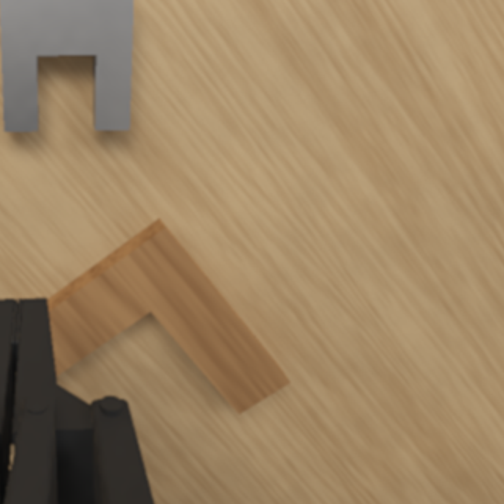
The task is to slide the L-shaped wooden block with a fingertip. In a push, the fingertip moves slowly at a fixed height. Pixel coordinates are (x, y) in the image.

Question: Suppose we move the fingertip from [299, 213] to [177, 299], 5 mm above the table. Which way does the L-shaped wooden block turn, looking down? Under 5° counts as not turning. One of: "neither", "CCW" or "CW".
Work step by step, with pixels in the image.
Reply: In the image, it goes mostly left.
The center of mass is at [150, 320].
The push's line passes through the center of mass.
Pushing left, through the center of mass, slides it with almost no turn.
Answer: neither
